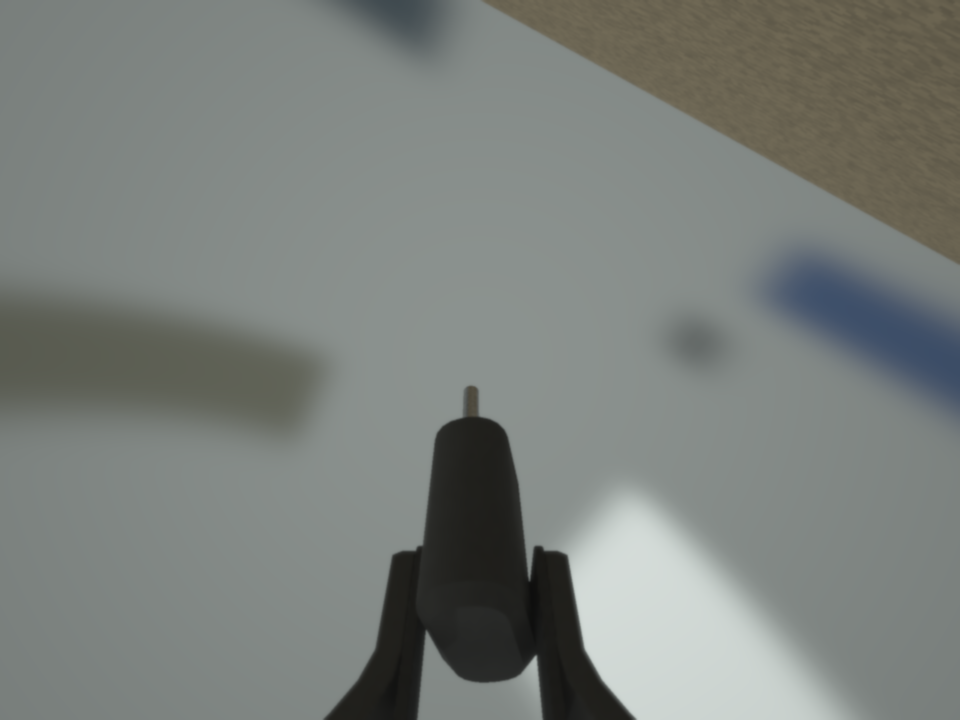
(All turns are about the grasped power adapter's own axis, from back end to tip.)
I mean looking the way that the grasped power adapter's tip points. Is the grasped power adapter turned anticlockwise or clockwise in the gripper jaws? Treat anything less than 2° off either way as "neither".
anticlockwise
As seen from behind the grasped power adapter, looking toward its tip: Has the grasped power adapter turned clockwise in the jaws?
no
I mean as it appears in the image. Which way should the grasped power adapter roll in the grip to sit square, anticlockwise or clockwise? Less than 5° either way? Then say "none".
clockwise
